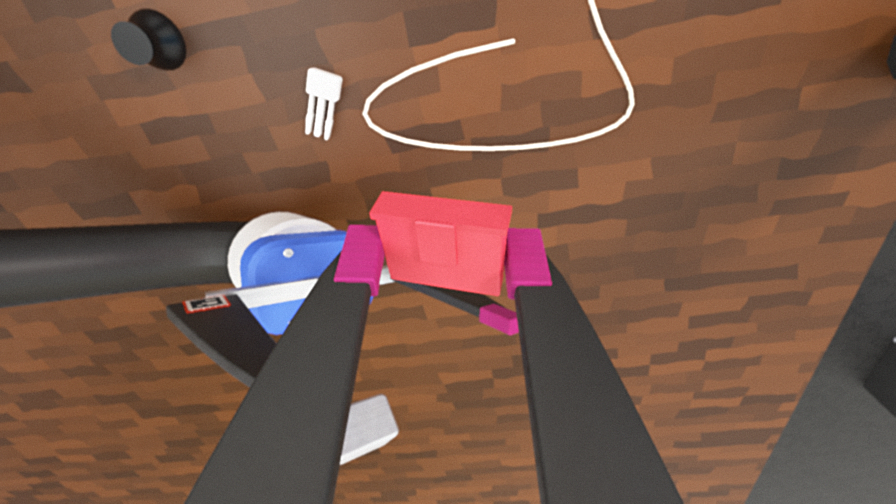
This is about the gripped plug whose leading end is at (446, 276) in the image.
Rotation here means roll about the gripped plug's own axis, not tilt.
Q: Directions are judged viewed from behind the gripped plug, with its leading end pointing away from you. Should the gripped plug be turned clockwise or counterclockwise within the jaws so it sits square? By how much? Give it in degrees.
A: 13 deg counterclockwise

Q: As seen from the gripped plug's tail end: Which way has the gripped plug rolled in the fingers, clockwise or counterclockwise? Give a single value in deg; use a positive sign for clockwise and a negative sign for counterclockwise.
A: 13

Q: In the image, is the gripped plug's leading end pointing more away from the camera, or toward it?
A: away

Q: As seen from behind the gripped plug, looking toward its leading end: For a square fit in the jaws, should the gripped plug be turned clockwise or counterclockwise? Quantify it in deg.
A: 13 deg counterclockwise
